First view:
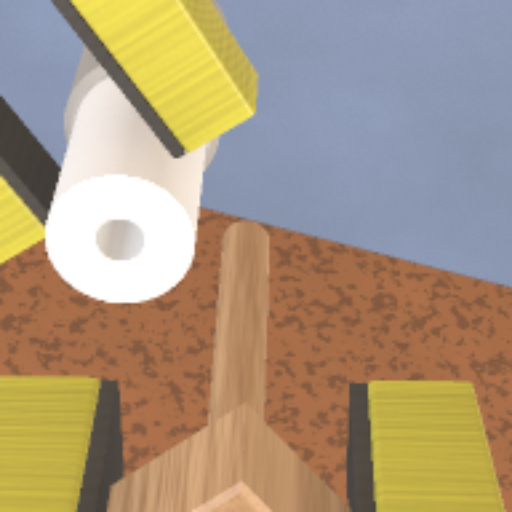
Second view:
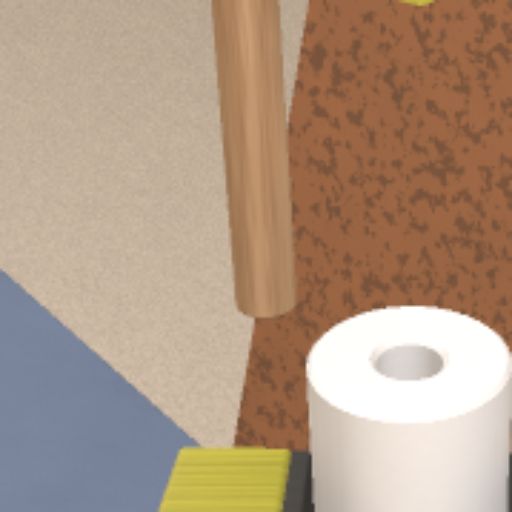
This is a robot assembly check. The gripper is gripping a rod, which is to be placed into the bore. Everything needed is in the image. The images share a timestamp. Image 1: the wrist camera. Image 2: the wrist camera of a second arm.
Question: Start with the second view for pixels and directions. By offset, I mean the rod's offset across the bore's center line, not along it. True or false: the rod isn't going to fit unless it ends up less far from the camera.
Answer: True
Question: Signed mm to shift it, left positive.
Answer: -11 mm
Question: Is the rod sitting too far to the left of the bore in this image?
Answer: Yes
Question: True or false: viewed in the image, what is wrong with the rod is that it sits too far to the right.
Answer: False
